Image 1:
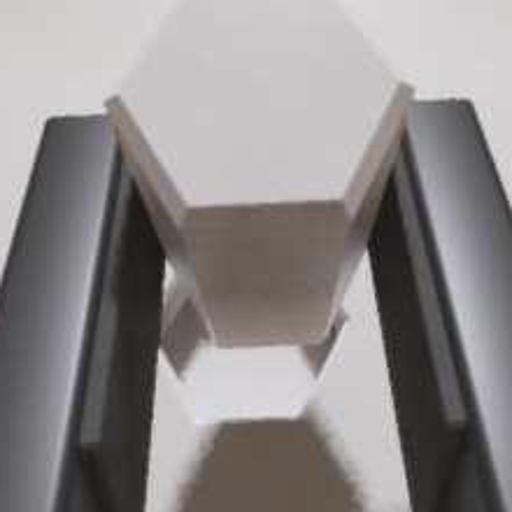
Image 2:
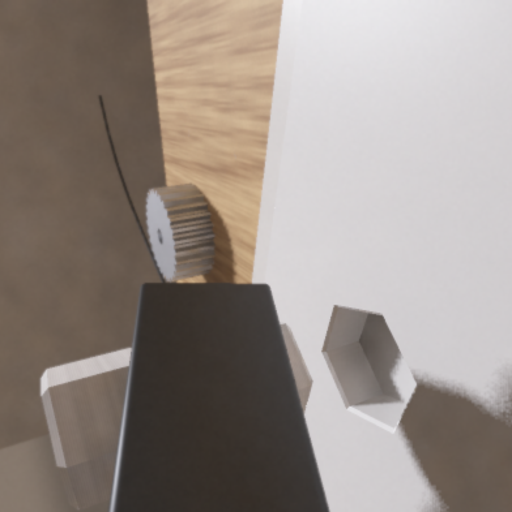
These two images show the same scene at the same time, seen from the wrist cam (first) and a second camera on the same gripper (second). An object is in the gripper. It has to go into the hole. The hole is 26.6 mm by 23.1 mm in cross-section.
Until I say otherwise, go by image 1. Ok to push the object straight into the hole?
No. Move the object 3.2 mm left and 3.4 mm down in the image. Then guide it straight in.

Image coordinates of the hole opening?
(247, 324)

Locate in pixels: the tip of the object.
(267, 260)

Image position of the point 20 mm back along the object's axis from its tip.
(264, 198)

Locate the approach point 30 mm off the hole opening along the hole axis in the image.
(232, 257)

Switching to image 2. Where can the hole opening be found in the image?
(362, 366)

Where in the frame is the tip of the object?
(282, 368)

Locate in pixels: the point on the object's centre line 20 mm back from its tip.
(184, 398)

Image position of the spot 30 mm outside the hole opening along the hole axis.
(229, 411)

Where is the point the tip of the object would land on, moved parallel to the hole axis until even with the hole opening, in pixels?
(356, 344)

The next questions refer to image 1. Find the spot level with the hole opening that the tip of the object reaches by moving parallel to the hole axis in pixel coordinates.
(270, 298)

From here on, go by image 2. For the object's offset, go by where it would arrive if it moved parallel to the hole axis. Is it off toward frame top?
Yes
